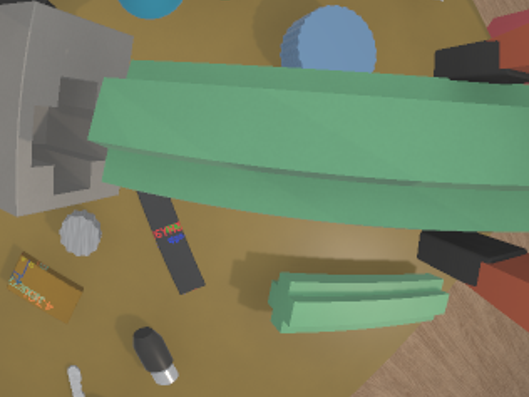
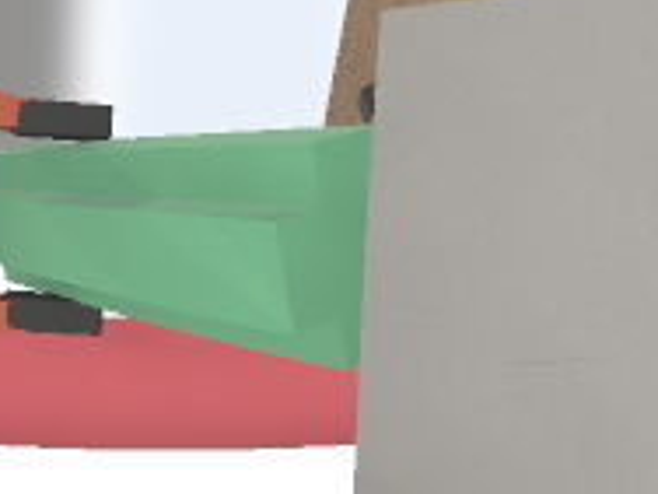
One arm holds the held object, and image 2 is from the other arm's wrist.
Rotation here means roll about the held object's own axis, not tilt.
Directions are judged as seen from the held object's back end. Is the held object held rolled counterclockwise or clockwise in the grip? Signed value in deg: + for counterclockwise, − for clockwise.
-15.8
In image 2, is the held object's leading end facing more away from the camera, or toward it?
Toward
